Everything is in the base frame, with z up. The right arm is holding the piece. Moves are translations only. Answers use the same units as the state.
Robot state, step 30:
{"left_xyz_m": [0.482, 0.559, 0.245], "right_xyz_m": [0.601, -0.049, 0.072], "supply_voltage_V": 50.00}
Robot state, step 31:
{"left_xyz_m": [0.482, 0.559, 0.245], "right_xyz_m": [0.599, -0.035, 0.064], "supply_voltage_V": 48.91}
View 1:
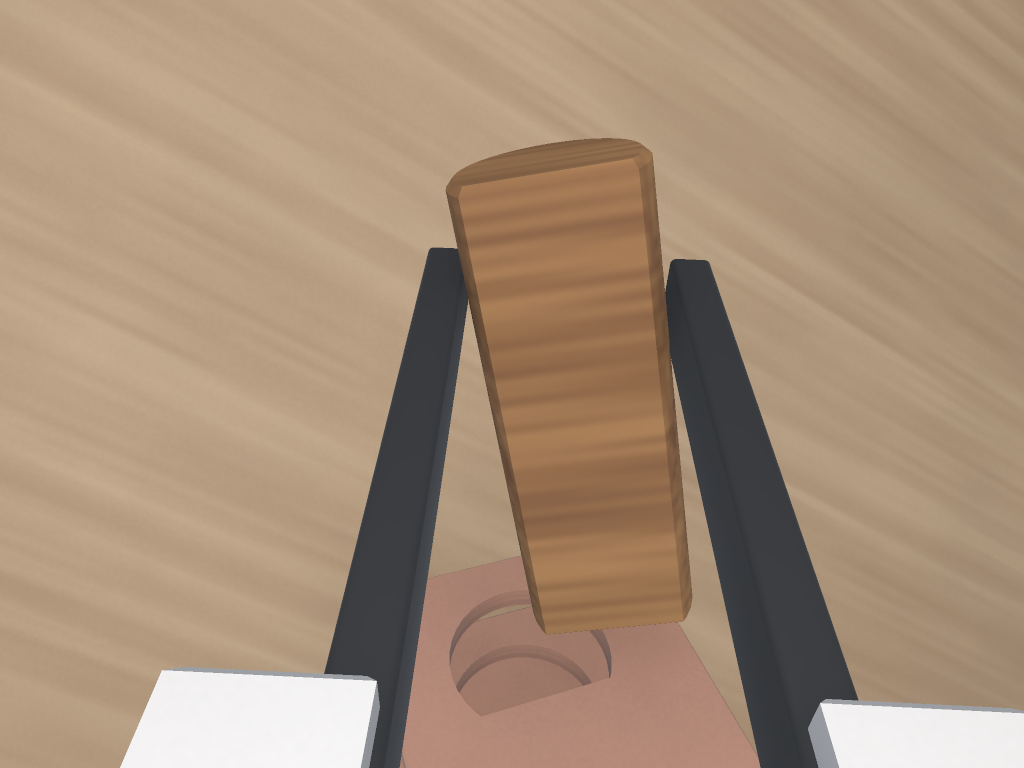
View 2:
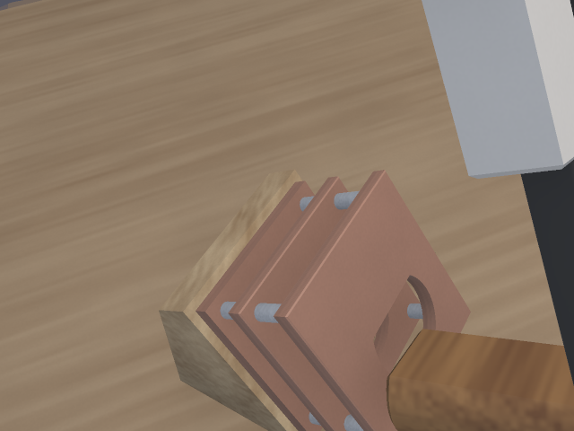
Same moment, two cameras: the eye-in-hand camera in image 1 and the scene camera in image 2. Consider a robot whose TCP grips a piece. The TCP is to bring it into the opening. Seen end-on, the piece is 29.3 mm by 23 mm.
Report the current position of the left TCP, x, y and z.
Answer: [0.482, 0.559, 0.245]
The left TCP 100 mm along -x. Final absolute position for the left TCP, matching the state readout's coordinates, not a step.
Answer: [0.382, 0.559, 0.245]
